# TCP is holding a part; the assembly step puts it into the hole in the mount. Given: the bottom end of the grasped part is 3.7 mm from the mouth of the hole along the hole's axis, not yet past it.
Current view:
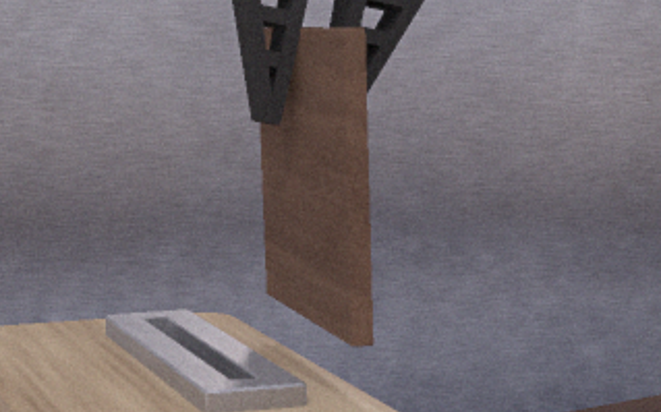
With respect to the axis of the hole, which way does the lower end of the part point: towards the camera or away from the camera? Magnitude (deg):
0°

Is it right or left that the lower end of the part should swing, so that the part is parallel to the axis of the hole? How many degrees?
left, 2°

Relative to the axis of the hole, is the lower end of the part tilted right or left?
right

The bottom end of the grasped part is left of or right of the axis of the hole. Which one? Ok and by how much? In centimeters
right, 2.10 cm

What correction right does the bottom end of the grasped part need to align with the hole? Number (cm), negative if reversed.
-2.10

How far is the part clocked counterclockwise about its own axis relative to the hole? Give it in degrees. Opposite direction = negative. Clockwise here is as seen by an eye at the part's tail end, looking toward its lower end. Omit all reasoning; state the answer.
-4

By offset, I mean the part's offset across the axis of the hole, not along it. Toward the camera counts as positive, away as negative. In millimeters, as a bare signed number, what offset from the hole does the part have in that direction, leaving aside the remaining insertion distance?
-5.0
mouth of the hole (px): [195, 345]
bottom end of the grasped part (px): [315, 317]
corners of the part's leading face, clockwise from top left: [266, 294], [284, 293], [373, 345], [352, 347]
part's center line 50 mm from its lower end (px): [305, 29]
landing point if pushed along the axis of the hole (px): [315, 338]
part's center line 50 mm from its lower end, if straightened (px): [316, 28]
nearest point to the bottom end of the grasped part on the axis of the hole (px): [195, 324]
